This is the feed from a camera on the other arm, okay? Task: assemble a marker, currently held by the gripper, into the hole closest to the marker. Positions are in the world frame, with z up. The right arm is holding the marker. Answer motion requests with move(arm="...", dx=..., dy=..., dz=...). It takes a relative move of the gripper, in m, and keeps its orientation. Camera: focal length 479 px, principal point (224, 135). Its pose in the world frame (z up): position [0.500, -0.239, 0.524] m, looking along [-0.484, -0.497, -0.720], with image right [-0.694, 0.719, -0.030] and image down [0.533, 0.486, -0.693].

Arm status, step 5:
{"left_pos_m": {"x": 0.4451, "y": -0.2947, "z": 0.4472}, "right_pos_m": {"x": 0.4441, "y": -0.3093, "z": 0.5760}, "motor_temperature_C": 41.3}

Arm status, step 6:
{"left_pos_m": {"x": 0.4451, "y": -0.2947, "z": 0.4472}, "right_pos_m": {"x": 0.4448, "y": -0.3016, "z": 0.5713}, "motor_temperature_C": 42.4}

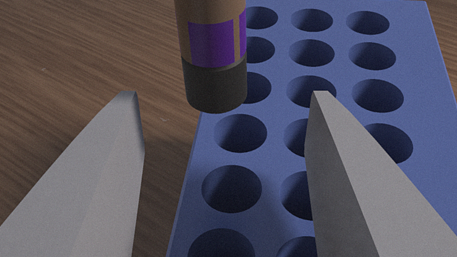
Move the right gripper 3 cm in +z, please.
move(arm="right", dx=0.0000, dy=0.0000, dz=0.0300)

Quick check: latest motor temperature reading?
42.4 C
